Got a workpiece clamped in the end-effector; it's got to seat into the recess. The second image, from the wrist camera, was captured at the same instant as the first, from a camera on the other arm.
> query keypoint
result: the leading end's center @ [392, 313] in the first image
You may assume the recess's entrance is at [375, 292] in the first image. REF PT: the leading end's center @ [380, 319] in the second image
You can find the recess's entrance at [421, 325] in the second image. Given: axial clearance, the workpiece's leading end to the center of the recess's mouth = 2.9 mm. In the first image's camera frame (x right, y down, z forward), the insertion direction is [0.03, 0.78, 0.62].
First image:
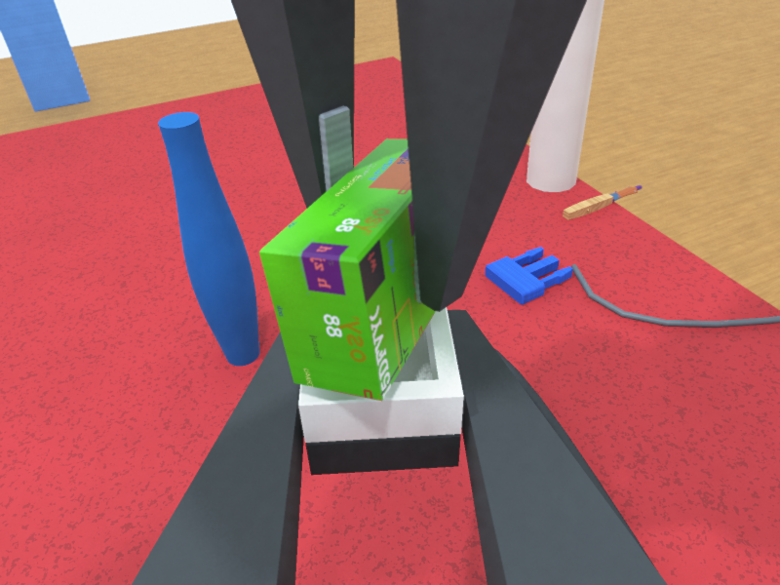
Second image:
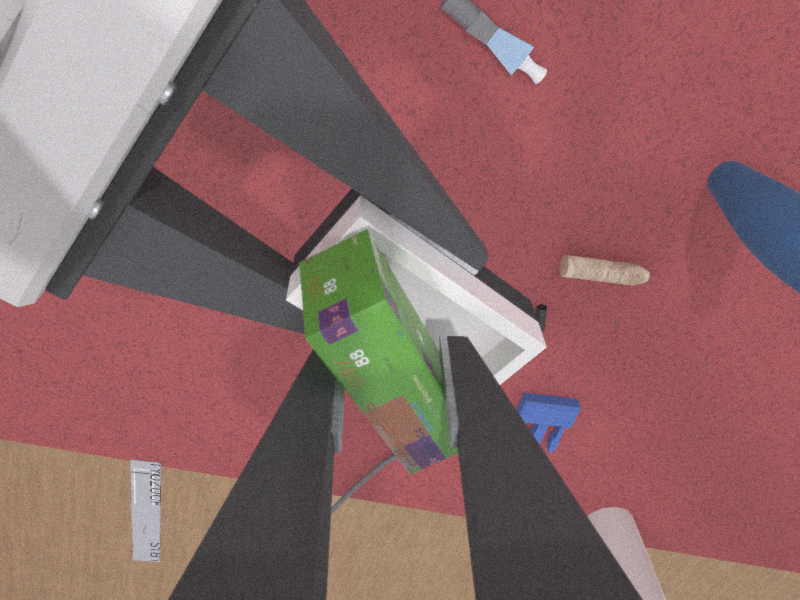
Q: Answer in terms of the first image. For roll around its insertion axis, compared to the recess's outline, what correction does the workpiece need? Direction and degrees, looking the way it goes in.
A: Counterclockwise 25°

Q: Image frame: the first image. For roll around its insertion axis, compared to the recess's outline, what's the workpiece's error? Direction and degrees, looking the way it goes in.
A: Clockwise 25°

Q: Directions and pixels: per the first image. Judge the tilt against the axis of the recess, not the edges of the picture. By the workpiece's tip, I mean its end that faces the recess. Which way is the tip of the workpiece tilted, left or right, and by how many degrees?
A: Right, 5 degrees

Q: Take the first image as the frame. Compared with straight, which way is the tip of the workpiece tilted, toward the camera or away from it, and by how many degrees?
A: Toward the camera, 6°

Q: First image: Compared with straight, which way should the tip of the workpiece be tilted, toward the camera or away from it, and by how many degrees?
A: Away from the camera, 6°

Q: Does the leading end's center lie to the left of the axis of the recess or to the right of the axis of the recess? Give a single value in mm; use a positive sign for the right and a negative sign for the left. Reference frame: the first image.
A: 4

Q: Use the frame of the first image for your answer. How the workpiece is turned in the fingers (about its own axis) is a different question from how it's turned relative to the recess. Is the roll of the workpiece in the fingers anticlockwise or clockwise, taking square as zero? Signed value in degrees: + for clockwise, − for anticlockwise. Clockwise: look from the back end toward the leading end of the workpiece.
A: -24

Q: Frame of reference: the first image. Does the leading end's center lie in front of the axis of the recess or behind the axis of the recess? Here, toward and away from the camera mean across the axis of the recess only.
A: in front

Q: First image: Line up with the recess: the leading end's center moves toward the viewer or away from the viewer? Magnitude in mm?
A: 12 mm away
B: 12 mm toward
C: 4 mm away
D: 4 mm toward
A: A
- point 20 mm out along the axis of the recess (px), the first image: [371, 220]
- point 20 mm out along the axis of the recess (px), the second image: [425, 375]
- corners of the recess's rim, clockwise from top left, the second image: [363, 239], [525, 350], [468, 396], [308, 298]
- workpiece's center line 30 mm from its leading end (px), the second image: [399, 398]
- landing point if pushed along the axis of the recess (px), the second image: [380, 312]
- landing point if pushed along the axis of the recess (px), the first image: [392, 323]
